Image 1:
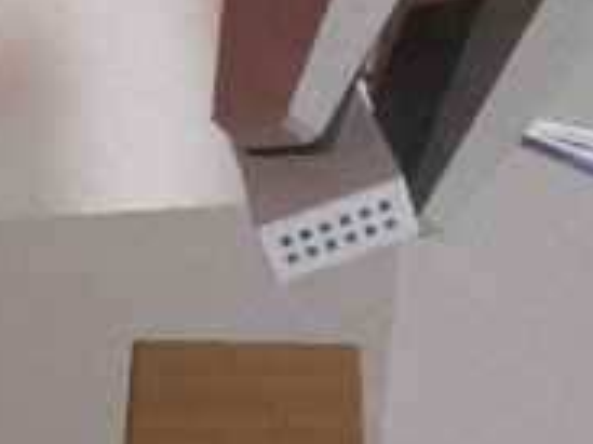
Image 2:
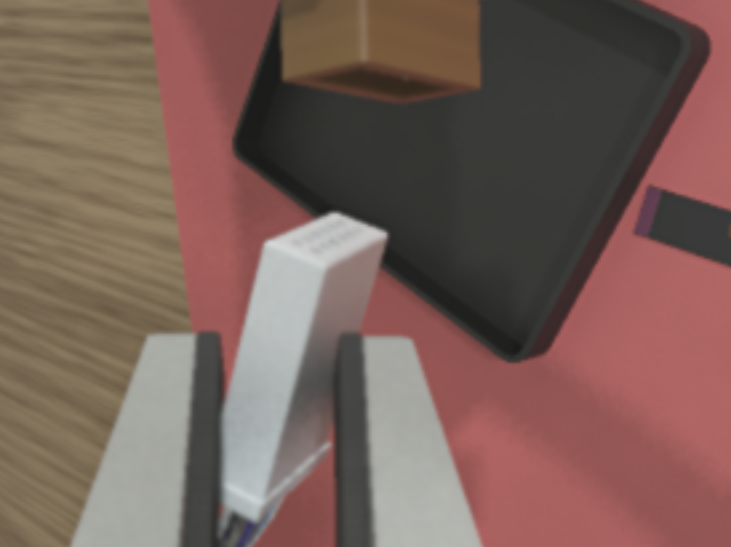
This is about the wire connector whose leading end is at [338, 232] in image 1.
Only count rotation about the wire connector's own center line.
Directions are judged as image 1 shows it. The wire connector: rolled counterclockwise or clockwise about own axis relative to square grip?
clockwise
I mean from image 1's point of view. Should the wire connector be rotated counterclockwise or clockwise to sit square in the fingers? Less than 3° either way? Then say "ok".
counterclockwise
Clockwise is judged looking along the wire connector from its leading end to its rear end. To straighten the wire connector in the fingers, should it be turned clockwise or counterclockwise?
counterclockwise
